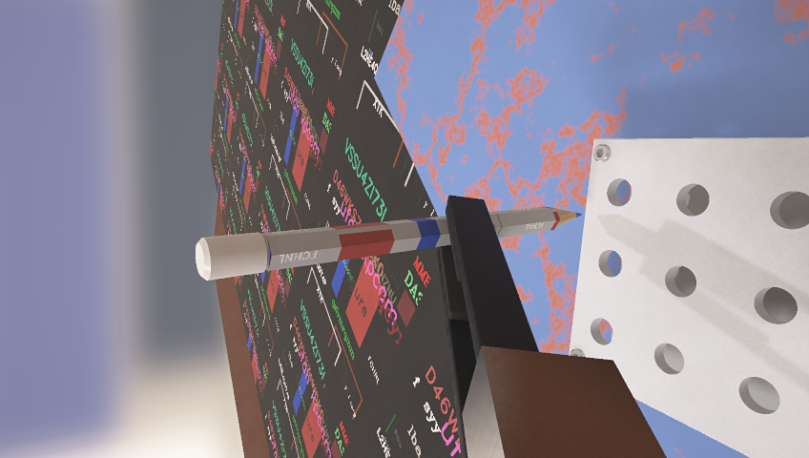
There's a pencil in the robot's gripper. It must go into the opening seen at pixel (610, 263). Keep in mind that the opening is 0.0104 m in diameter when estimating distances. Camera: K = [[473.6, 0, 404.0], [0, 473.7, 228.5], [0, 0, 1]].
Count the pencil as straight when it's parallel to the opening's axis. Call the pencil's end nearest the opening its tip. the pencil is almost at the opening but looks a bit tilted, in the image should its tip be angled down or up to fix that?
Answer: its tip should be angled down.

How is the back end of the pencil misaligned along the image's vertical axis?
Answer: Tilted down

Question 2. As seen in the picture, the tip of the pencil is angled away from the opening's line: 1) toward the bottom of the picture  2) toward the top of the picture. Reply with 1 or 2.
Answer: 2

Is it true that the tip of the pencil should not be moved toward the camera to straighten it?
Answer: No

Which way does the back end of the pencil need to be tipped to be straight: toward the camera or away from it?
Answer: The back end needs to be tipped away from the camera.

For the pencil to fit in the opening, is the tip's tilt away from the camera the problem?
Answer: Yes

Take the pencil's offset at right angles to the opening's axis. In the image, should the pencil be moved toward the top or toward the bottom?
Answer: Bottom

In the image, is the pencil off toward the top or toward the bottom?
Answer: Top

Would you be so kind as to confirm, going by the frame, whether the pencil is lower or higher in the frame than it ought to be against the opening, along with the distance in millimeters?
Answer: Higher, 19 mm

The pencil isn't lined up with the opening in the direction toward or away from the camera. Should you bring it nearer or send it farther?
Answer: Nearer
